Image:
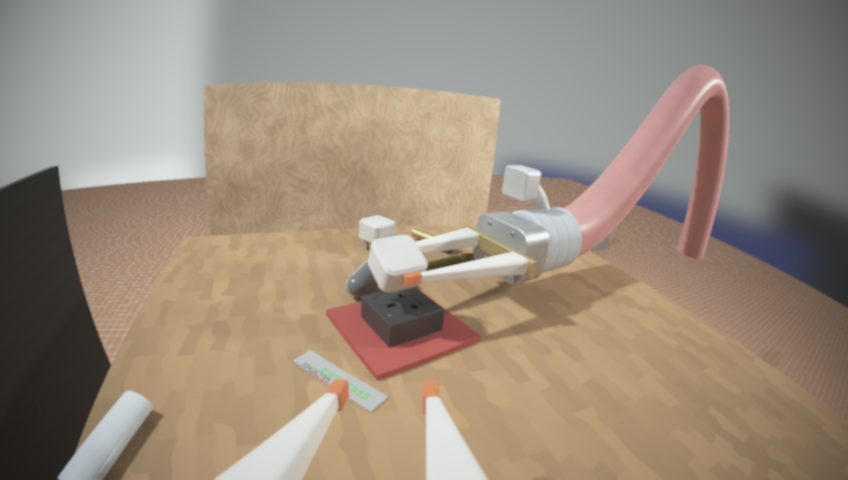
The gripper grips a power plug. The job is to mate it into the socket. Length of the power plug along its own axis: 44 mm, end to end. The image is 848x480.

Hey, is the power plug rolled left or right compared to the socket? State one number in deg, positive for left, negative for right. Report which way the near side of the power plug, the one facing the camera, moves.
4
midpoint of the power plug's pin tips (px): (390, 285)
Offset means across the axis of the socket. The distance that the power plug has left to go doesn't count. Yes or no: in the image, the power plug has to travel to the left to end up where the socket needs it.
No
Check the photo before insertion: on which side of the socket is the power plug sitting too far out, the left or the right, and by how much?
The left, 8.1 mm
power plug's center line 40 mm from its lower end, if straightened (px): (392, 244)
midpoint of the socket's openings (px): (398, 303)
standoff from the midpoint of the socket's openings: 12.6 mm
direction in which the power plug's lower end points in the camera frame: [-0.25, 0.71, 0.66]
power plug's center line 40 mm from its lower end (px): (399, 255)
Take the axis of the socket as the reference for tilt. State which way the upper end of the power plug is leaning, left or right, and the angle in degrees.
Right, 9 degrees
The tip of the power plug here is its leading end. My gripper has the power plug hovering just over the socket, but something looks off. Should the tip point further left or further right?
Further right.
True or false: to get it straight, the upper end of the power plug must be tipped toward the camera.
False
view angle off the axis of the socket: 59 deg
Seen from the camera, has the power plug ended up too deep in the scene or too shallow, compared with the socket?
Too deep
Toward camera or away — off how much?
9.7 mm away from the camera.
